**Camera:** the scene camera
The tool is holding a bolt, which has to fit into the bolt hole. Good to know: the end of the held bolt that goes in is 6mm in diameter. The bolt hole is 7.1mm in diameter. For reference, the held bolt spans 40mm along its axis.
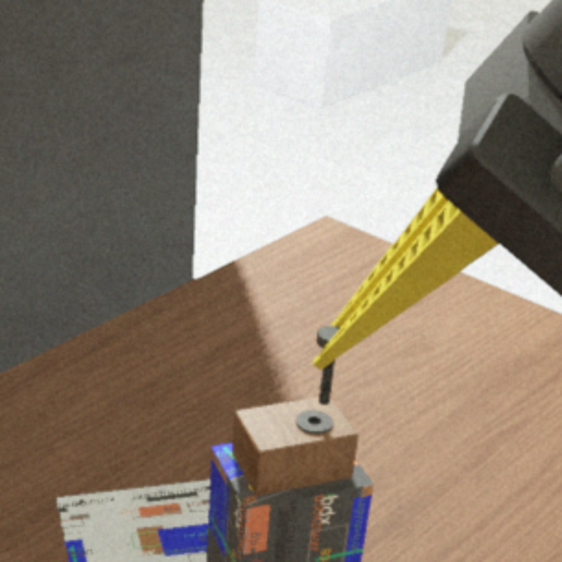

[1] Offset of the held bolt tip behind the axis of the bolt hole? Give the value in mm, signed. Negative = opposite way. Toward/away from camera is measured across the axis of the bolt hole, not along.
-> 4
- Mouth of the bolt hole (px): (314, 420)
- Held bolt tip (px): (324, 402)
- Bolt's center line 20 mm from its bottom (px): (328, 368)
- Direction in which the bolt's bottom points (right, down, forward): [-0.03, 0.81, 0.59]
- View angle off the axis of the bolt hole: 54 deg
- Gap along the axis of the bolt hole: 8 mm
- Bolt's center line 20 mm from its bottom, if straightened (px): (328, 368)
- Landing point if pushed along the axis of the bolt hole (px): (322, 416)
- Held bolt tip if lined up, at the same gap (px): (316, 406)
